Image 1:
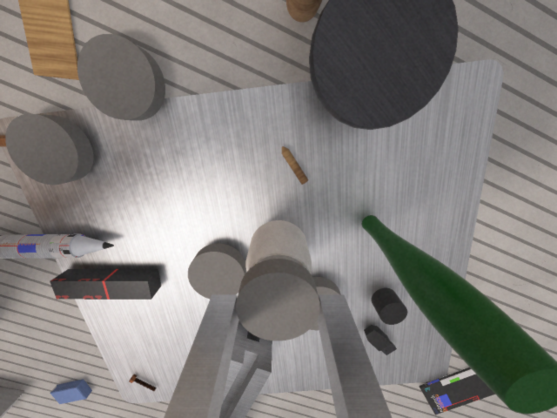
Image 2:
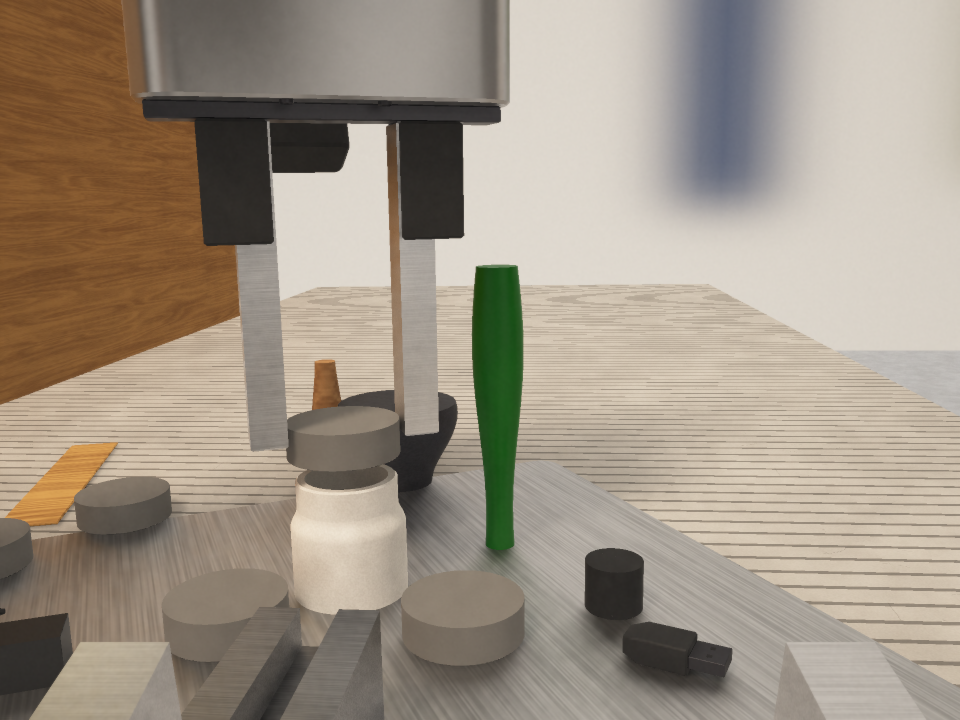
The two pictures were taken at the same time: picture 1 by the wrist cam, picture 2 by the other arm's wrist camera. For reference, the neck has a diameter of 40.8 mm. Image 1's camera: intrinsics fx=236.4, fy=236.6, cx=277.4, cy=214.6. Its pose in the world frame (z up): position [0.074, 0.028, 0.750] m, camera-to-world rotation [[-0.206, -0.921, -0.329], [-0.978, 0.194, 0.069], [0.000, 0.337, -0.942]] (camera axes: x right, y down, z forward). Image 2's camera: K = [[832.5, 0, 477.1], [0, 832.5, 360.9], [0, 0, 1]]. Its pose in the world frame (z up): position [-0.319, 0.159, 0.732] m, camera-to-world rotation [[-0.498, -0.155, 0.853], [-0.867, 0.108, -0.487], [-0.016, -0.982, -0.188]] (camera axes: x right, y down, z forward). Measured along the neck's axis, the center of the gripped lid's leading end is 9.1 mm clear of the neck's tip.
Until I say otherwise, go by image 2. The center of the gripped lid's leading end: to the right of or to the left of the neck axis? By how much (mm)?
Left, 0.6 mm
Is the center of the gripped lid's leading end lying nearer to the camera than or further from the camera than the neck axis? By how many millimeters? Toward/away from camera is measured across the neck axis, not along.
Nearer, 0.1 mm
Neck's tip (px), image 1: [278, 282]
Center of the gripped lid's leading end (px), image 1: [277, 291]
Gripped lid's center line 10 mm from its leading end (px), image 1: [277, 303]
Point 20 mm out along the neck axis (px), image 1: [278, 304]
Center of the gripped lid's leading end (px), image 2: [344, 454]
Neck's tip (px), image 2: [346, 475]
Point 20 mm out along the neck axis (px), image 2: [344, 427]
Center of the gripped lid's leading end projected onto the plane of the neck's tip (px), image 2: [345, 475]
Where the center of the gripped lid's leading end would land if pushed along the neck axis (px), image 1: [277, 282]
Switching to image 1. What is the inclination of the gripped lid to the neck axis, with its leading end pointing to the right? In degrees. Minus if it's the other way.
0
